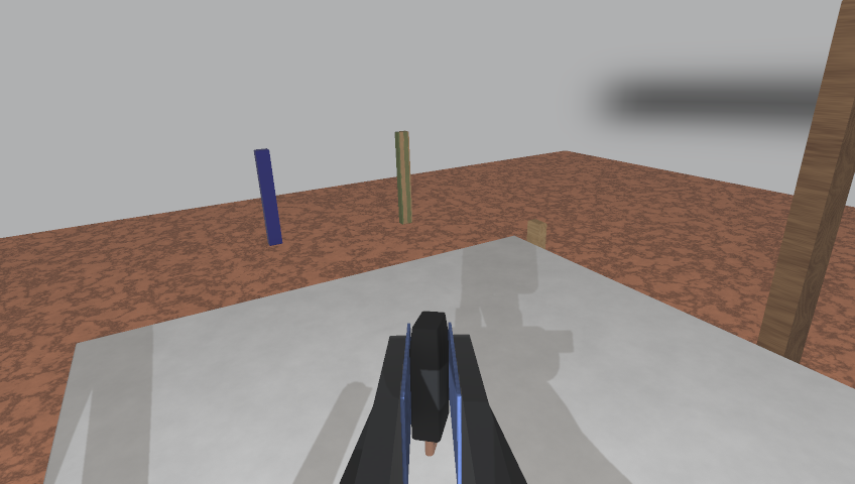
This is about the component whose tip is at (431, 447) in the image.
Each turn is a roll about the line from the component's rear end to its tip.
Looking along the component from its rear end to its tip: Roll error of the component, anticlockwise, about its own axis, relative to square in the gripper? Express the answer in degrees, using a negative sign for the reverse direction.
-13
